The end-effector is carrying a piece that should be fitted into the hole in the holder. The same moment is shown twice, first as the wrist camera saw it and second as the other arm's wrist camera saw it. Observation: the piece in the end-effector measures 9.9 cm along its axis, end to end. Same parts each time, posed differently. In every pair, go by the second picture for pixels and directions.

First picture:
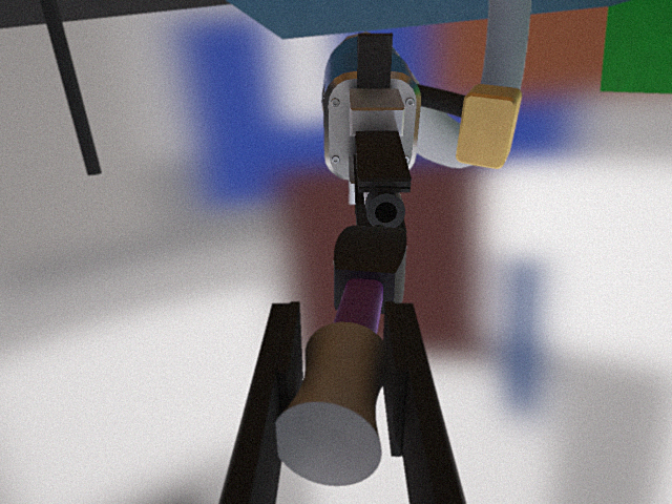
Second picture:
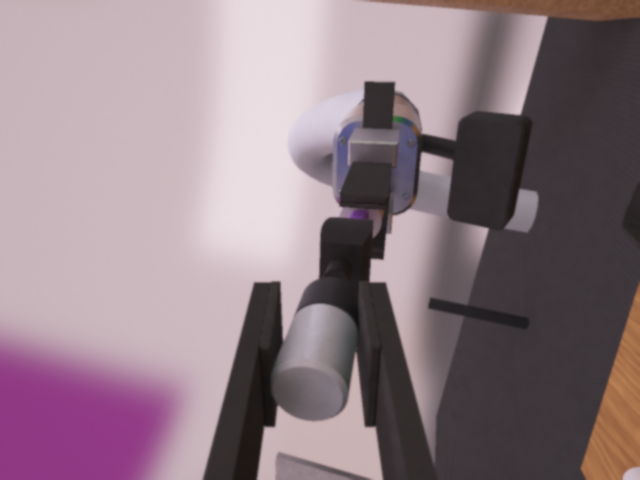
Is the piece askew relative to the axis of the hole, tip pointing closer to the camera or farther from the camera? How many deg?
closer, 9 deg
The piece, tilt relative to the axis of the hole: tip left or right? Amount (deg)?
left, 2 deg
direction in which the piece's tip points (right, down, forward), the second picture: [-0.18, 0.27, -0.95]

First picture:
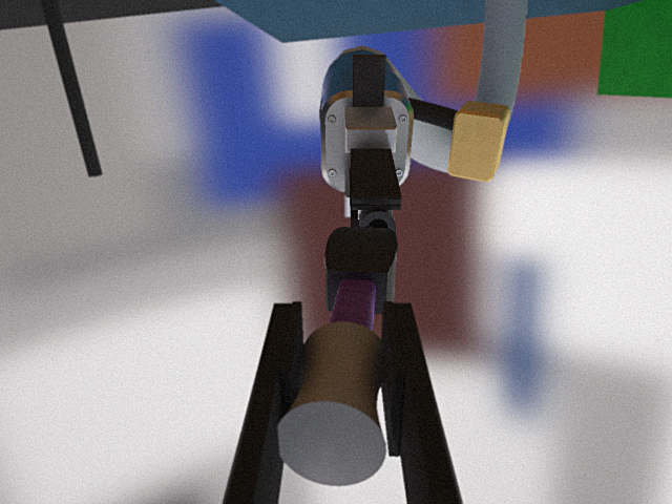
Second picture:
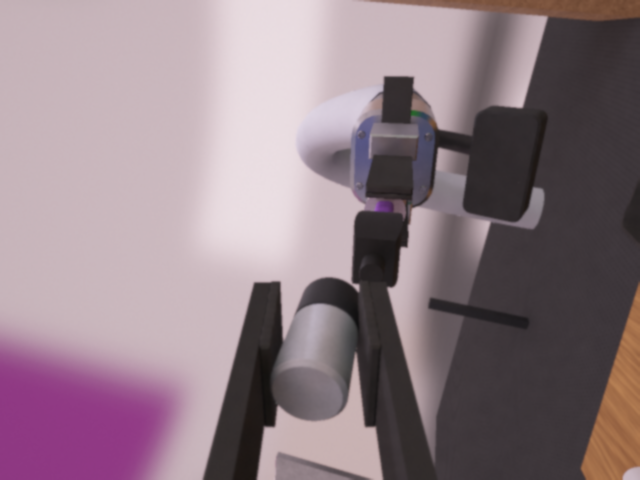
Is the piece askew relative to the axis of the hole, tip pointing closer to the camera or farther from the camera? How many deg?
closer, 6 deg
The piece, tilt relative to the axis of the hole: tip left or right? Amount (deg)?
left, 2 deg
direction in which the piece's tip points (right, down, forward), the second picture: [-0.19, 0.32, -0.93]

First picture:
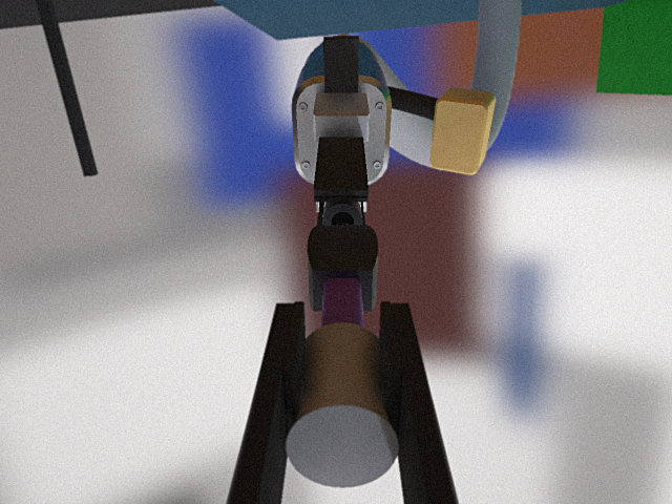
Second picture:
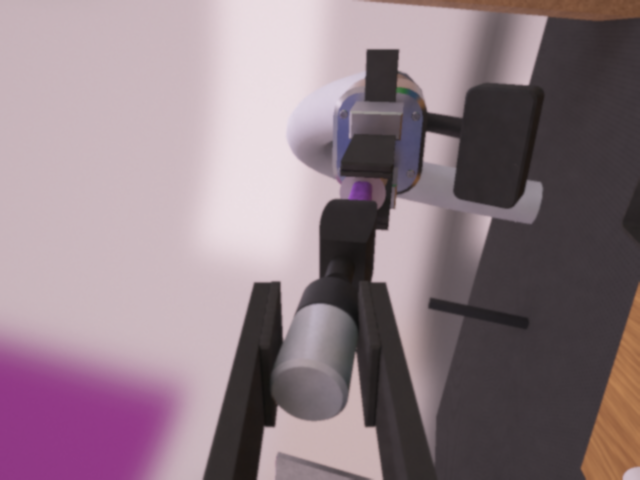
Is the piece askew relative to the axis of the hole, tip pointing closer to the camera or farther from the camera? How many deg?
0 deg
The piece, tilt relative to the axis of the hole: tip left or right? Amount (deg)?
0 deg
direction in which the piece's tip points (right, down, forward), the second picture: [-0.18, 0.42, -0.89]
